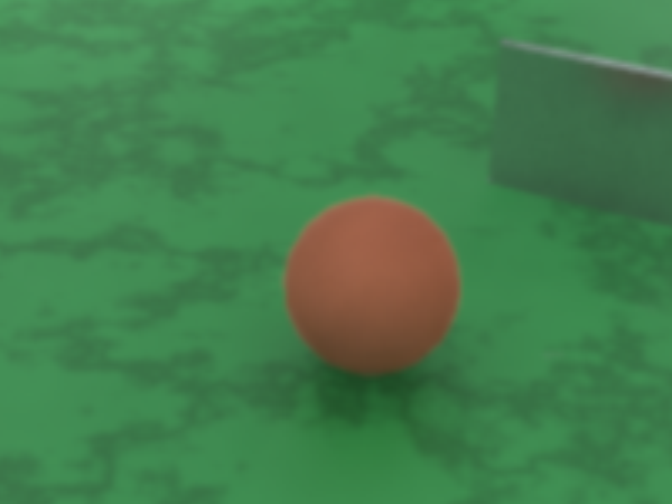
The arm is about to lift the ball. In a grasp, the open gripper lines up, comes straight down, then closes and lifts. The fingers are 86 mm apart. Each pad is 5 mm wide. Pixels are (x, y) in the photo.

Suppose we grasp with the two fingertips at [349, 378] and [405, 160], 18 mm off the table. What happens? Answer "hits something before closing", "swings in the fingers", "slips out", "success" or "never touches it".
success
